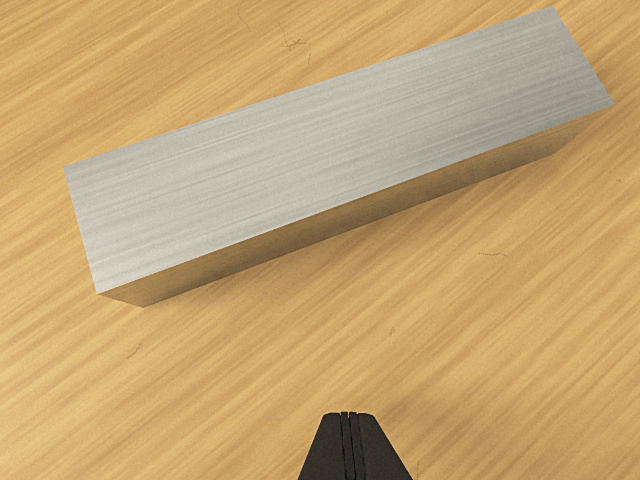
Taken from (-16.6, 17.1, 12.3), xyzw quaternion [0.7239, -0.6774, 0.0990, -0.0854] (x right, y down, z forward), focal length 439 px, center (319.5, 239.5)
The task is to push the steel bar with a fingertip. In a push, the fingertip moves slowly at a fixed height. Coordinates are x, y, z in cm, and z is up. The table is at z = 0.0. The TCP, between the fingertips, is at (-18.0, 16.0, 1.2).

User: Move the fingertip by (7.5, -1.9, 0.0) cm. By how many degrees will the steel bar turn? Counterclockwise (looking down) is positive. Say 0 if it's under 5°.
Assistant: 15
